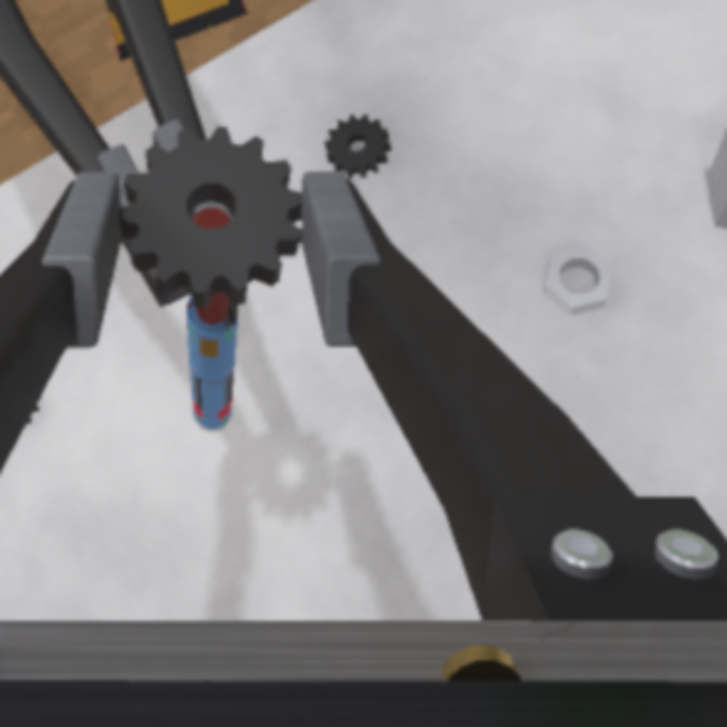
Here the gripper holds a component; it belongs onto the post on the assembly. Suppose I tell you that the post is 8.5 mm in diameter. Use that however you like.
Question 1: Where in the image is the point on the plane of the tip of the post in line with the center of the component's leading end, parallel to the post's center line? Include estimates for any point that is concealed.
(211, 276)
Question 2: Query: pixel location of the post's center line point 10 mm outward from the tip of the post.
(211, 203)
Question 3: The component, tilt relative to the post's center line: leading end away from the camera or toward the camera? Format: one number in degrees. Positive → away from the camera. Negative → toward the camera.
0
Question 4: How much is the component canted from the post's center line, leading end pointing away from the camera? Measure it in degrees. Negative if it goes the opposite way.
0
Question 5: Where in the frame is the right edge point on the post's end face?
(231, 224)
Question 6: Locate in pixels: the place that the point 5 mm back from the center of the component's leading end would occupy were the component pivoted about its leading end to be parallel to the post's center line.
(211, 212)
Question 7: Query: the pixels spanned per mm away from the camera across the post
4.2
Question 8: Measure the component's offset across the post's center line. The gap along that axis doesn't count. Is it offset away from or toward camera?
Toward
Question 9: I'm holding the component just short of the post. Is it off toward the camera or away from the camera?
It's off toward the camera.
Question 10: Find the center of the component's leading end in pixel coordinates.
(211, 224)
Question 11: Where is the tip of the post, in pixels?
(211, 224)
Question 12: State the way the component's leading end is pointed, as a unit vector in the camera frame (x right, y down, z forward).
[0.01, 0.48, 0.88]
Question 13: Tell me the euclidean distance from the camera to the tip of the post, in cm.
21.2 cm
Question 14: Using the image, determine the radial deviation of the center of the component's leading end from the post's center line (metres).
0.0121
